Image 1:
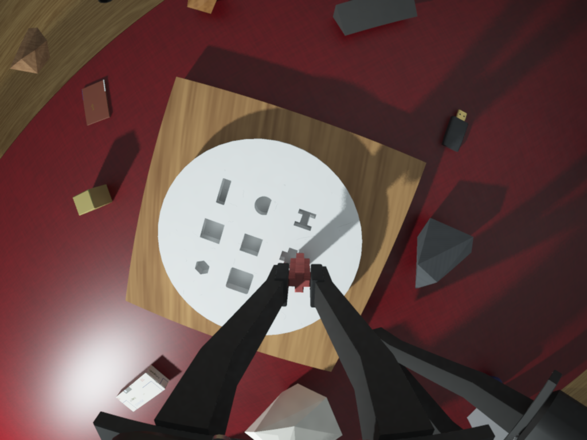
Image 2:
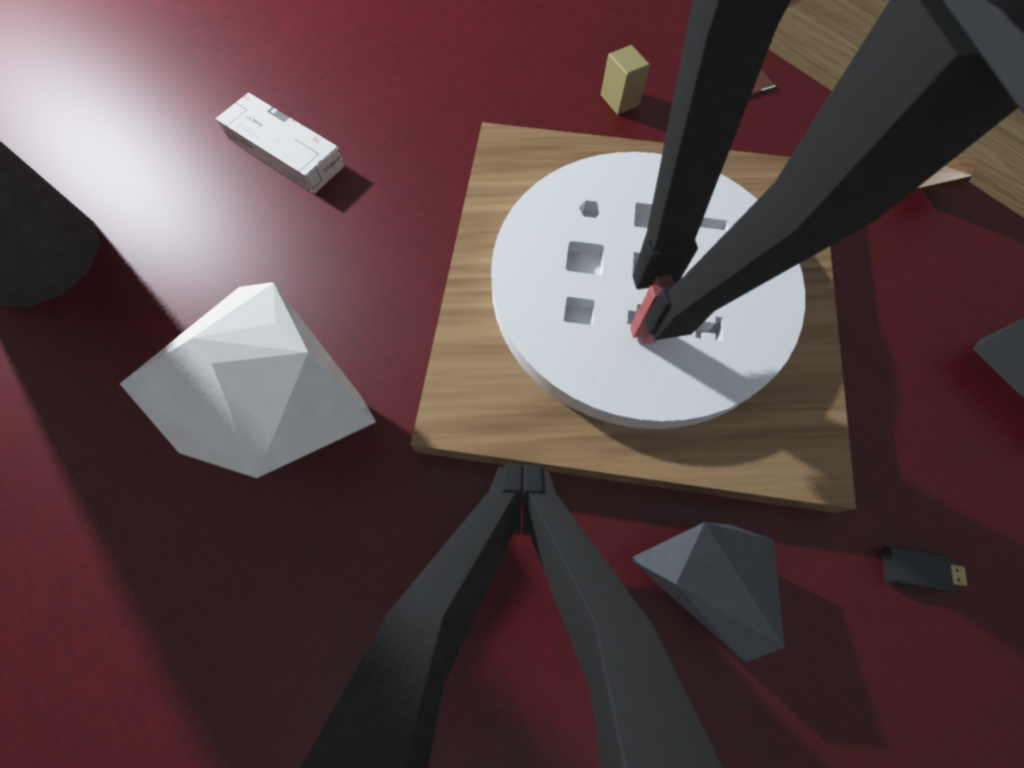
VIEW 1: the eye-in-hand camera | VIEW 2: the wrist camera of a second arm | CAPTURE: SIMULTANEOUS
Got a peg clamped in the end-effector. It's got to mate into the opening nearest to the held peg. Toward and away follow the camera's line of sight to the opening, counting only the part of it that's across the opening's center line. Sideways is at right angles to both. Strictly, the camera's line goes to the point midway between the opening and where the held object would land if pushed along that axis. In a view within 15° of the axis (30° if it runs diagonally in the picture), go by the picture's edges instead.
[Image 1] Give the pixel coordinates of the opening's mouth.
(290, 258)
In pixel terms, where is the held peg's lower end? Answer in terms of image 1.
(300, 261)
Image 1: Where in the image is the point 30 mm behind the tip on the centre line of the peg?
(299, 280)
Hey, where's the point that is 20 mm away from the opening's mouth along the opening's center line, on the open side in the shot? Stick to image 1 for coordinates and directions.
(289, 270)
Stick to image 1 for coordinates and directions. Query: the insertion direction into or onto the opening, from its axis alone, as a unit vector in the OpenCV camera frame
[0.03, -0.22, 0.98]
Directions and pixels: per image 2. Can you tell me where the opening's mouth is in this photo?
(643, 319)
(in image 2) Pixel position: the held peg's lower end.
(645, 331)
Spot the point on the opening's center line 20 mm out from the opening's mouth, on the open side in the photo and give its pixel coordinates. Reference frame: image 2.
(656, 295)
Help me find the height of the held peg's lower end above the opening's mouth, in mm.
1.1 mm
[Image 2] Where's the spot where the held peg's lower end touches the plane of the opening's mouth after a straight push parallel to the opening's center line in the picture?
(644, 332)
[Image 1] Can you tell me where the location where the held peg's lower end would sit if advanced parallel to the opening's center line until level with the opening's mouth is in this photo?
(300, 260)
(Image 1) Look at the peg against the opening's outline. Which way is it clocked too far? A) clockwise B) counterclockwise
B
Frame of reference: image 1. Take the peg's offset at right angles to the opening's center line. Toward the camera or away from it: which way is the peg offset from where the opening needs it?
Away
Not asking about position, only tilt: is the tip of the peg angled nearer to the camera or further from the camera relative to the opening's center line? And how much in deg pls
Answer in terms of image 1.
0°
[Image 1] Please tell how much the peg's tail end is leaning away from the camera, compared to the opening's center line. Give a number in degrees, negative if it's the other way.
0
